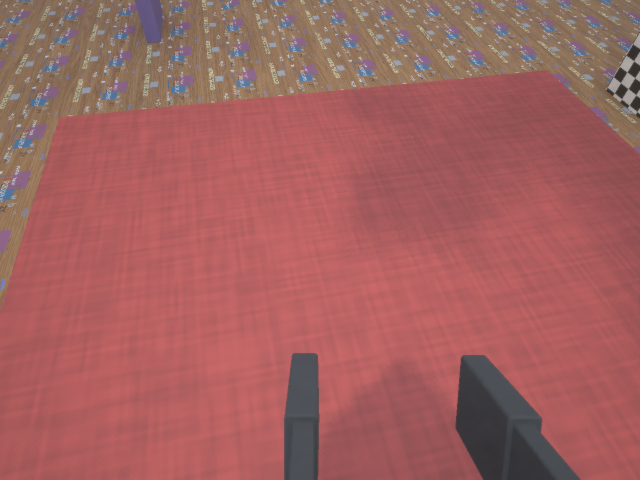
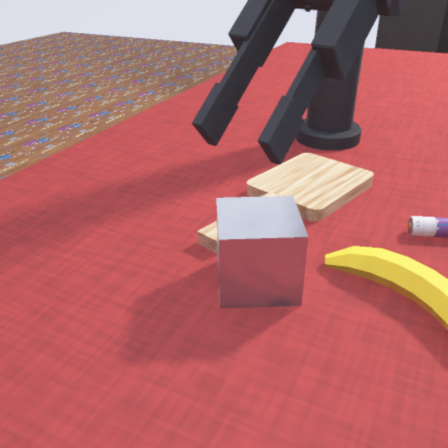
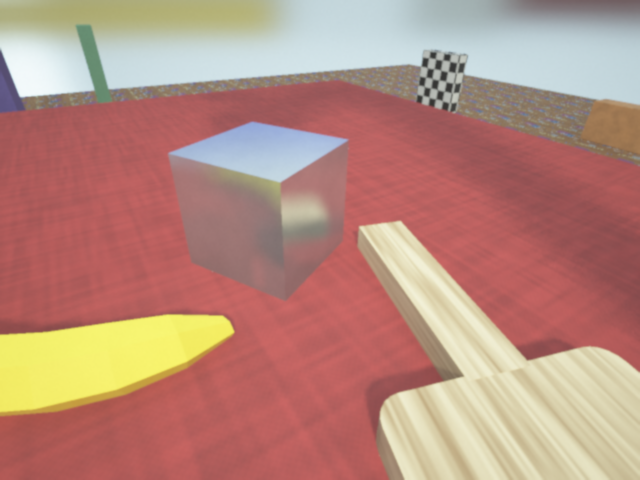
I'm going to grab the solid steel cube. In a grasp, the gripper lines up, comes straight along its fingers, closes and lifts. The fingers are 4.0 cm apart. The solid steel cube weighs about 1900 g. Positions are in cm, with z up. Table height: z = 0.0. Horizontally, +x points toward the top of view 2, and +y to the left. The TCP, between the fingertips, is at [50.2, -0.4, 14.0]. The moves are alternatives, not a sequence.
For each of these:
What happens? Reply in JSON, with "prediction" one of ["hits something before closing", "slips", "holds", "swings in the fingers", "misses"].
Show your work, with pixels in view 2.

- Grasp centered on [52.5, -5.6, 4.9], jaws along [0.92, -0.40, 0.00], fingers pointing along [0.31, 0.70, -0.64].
Open fingertips: [299, 266] and [313, 237]
Their height above the table: 4.9 cm
Way in: clear.
The fingers overlap it by 0.8 cm from their tips.
They meet a corner or a slope.
That's too steep for friction to hold.
Answer: {"prediction": "slips"}

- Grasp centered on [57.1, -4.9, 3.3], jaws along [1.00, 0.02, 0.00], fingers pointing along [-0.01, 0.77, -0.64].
Open fingertips: [284, 224] and [291, 250]
Their height above the table: 3.3 cm
Way in: a finger hits the solid steel cube at [301, 233].
Answer: {"prediction": "hits something before closing"}
